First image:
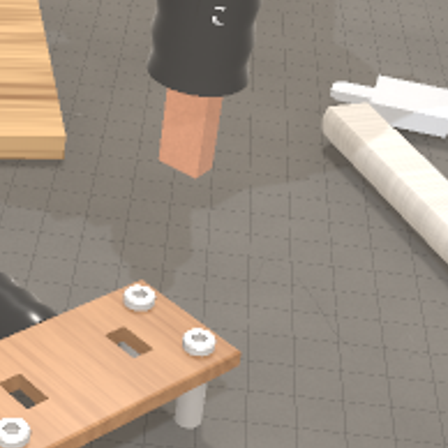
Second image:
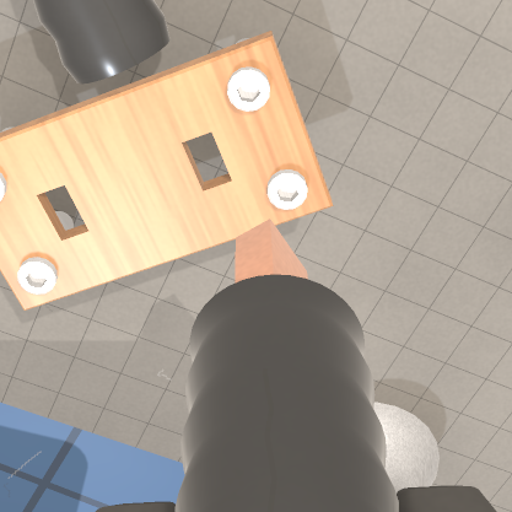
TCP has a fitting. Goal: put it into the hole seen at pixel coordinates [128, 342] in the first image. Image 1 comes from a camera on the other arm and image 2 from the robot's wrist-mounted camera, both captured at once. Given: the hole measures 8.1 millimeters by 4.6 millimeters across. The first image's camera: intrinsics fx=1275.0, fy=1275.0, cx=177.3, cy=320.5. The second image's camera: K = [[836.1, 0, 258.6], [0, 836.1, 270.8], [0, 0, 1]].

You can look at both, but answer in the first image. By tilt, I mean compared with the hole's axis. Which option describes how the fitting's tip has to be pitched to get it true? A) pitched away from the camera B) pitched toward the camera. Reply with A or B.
B
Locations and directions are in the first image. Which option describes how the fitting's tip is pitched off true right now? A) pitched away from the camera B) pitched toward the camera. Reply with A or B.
A
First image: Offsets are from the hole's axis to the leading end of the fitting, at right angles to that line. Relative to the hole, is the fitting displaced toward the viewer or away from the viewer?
Away from the viewer
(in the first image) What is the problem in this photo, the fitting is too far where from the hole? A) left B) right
B
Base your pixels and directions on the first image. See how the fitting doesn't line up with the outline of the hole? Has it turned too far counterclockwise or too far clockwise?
counterclockwise
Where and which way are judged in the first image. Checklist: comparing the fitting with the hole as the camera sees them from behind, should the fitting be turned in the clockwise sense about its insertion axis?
Yes
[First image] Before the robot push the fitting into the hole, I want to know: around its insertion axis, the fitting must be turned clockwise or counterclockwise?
Clockwise
